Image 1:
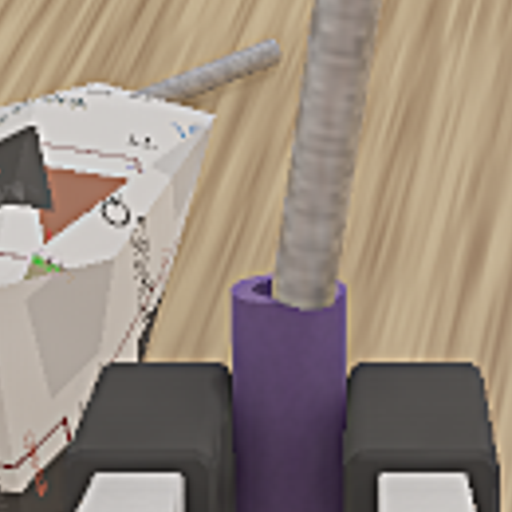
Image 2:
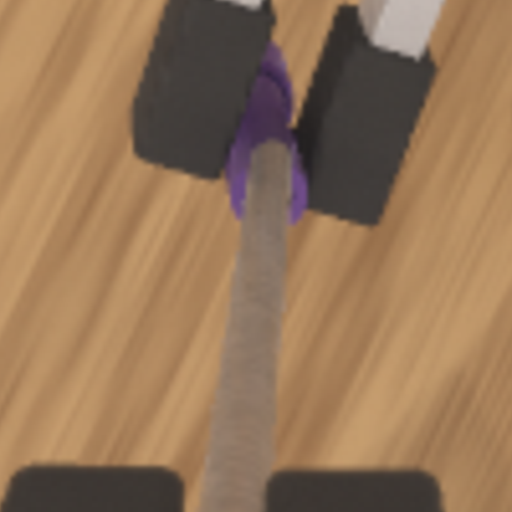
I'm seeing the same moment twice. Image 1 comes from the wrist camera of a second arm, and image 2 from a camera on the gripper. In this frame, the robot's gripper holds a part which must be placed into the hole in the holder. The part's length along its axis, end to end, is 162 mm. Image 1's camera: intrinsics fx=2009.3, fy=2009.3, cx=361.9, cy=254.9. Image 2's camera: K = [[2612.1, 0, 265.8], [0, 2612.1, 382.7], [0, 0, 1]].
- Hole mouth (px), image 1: (288, 288)
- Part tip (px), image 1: (302, 295)
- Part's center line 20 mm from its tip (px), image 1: (342, 32)
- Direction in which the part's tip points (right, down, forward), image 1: [-0.15, 0.92, 0.36]
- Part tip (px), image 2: (271, 162)
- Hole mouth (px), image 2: (269, 196)
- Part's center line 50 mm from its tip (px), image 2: (260, 266)
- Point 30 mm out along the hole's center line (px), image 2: (294, 301)
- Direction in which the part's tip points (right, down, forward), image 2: [0.02, -0.27, 0.96]
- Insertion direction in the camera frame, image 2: [-0.08, -0.42, 0.90]
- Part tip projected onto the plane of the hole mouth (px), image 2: (271, 160)
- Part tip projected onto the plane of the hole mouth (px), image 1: (302, 303)
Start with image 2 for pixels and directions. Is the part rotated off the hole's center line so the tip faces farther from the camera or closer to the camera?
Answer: Farther
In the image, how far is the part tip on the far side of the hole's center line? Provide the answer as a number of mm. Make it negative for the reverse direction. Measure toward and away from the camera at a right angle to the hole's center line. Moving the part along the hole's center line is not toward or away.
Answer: -4.1
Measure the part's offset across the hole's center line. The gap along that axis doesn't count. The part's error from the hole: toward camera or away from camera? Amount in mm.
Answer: Toward camera, 4.1 mm.
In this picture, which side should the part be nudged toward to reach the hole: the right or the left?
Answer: It should be nudged toward the left.
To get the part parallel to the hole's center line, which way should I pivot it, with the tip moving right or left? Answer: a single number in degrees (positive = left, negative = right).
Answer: 4
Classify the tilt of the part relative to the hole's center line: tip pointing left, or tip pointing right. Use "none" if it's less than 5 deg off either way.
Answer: none
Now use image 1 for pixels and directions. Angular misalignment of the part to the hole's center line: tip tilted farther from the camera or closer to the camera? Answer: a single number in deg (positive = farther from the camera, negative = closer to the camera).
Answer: 7
